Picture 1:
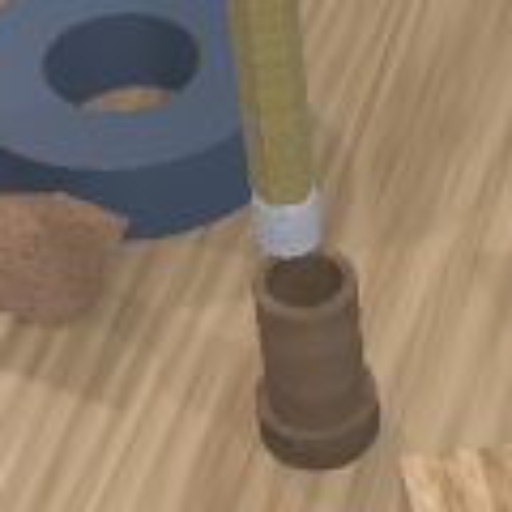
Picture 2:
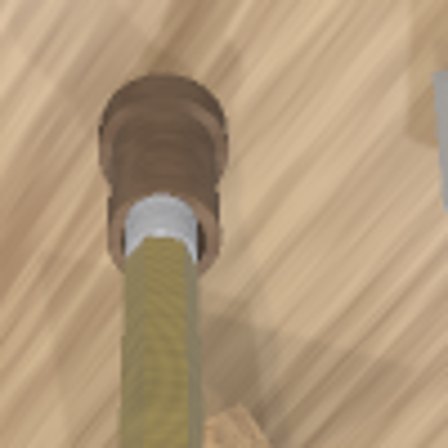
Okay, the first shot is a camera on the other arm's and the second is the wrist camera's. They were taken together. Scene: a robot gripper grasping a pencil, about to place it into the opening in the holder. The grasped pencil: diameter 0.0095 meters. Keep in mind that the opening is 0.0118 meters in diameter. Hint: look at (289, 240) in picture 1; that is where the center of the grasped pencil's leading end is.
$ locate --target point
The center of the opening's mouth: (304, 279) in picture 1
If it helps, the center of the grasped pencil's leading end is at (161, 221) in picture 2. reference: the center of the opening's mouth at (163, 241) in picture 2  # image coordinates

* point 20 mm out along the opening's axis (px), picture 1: (293, 179)
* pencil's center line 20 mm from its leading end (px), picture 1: (278, 137)
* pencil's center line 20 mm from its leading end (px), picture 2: (161, 304)
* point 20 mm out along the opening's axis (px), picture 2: (164, 323)
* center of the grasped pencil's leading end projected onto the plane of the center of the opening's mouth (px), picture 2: (161, 208)
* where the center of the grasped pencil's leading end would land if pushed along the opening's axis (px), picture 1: (291, 257)

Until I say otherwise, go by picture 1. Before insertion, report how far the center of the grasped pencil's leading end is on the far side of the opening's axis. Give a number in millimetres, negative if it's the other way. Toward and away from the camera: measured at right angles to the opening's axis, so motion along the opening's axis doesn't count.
5.2

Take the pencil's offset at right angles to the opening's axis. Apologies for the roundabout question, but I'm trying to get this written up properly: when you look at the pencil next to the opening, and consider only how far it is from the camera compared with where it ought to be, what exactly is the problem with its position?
It's too far from the camera

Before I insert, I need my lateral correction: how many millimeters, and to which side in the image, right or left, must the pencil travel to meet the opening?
1.5 mm, right

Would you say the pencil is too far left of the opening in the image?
Yes
